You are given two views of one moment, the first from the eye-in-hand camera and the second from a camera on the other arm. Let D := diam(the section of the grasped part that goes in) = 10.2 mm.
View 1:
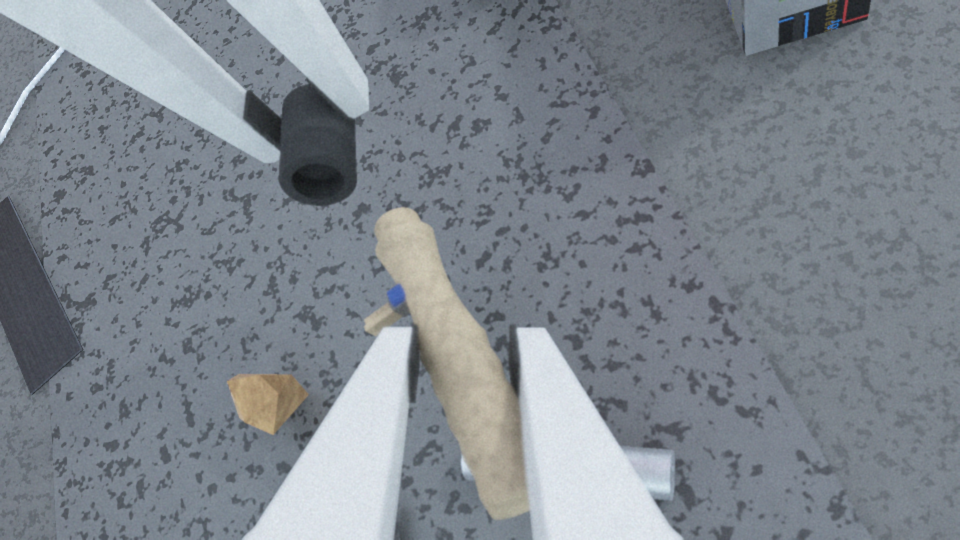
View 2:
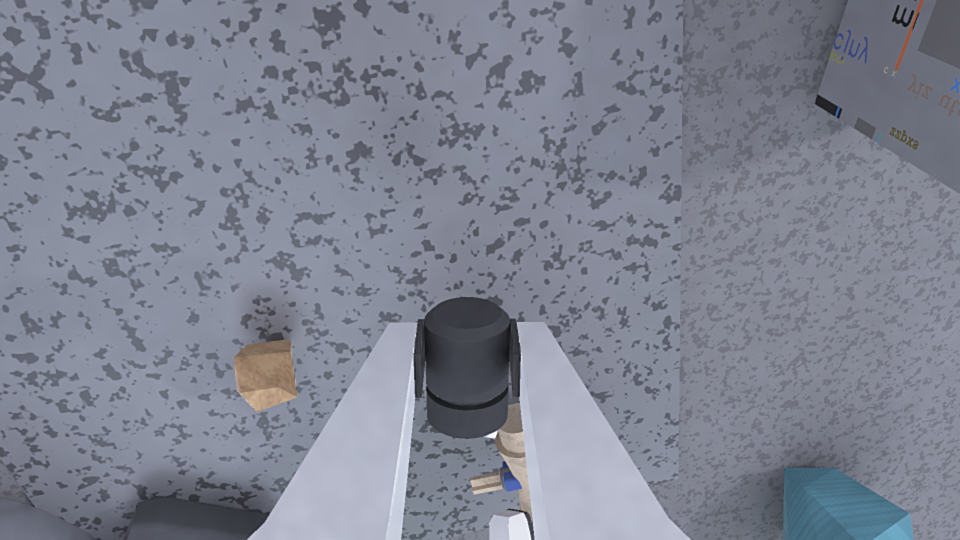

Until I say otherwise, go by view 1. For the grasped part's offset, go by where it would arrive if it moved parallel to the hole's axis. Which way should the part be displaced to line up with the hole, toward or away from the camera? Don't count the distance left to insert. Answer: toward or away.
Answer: toward
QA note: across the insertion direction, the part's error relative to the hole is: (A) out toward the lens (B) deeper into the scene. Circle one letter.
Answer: B
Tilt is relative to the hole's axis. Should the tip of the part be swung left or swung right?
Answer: It should be swung right.
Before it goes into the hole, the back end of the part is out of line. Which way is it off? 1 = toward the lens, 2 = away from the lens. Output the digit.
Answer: 1
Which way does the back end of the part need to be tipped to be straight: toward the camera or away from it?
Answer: The back end needs to be tipped away from the camera.
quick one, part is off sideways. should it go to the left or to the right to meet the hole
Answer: to the left
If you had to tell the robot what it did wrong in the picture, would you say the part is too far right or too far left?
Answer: I'd say it's too far right.
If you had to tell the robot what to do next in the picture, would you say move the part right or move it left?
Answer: I'd say move it left.
